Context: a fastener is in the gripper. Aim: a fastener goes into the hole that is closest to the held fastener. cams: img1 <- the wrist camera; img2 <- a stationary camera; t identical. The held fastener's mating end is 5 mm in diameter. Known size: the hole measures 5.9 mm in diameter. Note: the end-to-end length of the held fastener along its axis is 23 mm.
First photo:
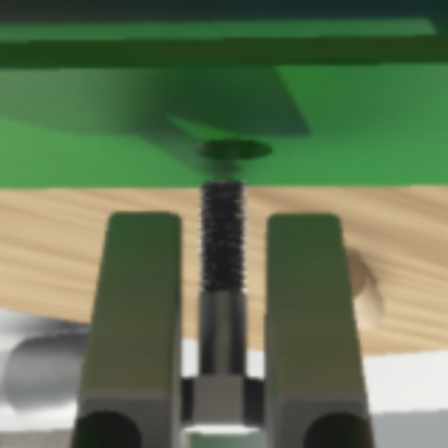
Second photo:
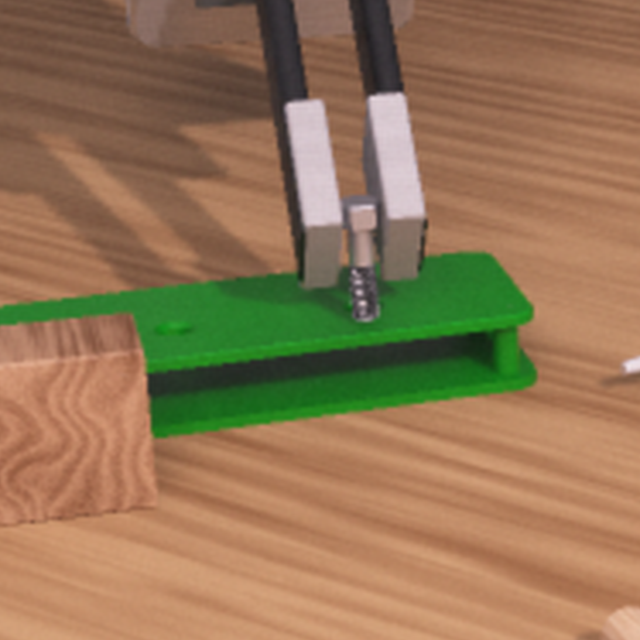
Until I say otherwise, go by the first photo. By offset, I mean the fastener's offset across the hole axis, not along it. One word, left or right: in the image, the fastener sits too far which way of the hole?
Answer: left
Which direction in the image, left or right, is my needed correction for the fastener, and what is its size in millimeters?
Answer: Right, 0.9 mm
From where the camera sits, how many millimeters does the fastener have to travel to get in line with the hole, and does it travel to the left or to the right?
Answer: 0.9 mm, to the right
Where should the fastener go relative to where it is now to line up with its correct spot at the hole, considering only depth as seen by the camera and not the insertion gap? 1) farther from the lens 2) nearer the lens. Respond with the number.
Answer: 2
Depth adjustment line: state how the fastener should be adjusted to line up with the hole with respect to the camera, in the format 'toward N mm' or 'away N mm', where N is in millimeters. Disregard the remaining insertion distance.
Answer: toward 9.2 mm
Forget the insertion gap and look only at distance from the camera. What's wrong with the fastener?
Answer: Too far from the camera.
